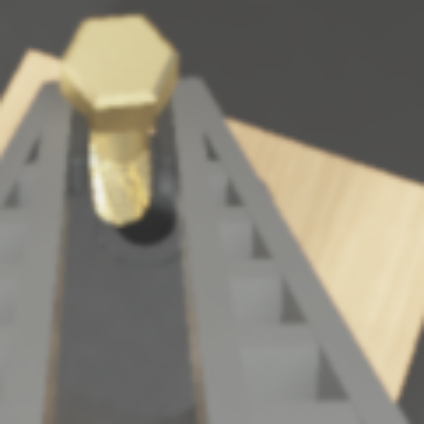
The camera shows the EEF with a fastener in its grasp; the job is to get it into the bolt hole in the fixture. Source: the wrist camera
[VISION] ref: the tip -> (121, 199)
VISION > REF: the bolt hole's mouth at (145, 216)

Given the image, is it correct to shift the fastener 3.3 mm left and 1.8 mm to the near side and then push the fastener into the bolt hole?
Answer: No. That move goes the wrong way. Swing the fastener's upper end 2° left, pivoting on its tip. Shift the fastener 3.3 mm right and 1.8 mm to the near side. Then guide it straight in.
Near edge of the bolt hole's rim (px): (148, 246)
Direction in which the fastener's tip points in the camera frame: [0.01, 0.52, 0.85]
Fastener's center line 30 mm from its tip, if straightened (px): (109, 98)
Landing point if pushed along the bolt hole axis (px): (122, 207)
